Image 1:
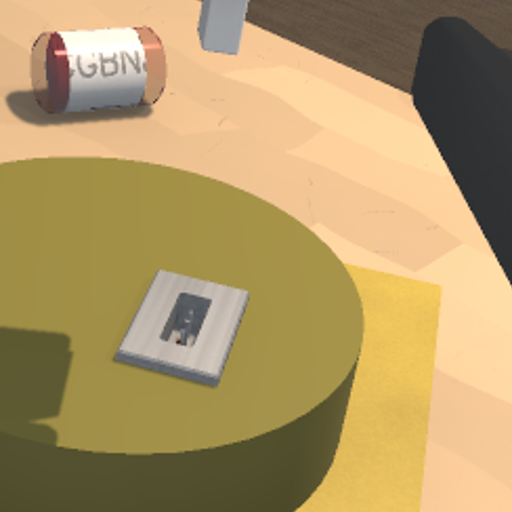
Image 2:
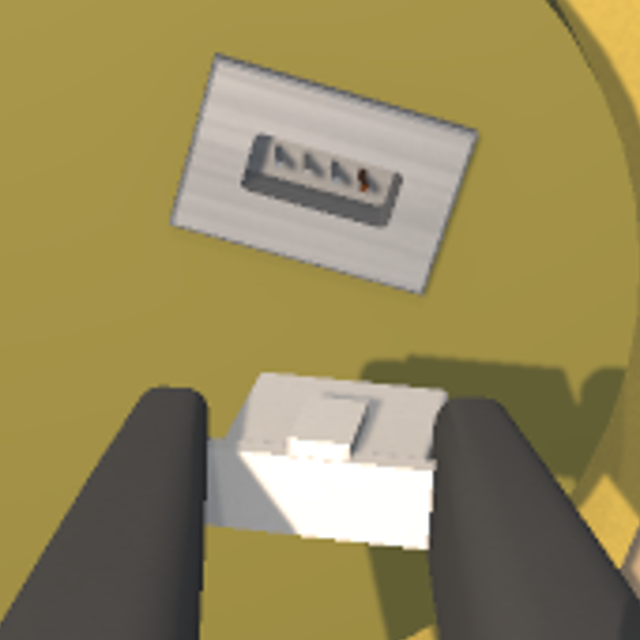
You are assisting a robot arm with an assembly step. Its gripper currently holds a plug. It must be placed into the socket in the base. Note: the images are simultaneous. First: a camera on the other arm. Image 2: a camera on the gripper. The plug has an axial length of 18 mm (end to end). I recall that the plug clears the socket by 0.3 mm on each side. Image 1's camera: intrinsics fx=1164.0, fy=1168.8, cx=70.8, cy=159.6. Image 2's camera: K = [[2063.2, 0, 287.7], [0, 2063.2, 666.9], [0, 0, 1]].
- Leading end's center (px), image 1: x=216, y=43
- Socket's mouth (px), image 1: x=186, y=318
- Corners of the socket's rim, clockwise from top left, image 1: x=180, y=291, x=212, y=299, x=192, y=348, x=158, y=339
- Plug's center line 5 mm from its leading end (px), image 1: x=222, y=11
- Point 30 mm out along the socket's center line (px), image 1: x=207, y=169
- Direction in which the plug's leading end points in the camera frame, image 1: [-0.14, 0.94, 0.30]
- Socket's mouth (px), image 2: x=321, y=181
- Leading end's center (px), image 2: x=351, y=413
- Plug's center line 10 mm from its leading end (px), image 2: x=332, y=459
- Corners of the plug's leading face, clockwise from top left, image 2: x=259, y=370, x=448, y=389, x=443, y=455, x=257, y=435
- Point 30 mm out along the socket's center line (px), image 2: x=329, y=290
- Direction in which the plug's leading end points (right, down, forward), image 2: [0.17, -0.45, 0.87]
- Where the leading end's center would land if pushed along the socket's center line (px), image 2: x=334, y=196
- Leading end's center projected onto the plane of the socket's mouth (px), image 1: x=178, y=322

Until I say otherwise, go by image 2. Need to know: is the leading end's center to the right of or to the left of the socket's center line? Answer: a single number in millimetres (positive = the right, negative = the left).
1.1

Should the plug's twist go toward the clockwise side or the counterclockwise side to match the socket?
clockwise

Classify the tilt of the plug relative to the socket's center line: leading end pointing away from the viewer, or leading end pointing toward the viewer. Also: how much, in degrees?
Away, 5°

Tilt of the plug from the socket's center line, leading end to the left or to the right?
Right

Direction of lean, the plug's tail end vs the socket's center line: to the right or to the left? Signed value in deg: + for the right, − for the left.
-10

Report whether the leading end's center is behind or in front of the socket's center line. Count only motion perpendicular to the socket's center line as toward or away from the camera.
Behind
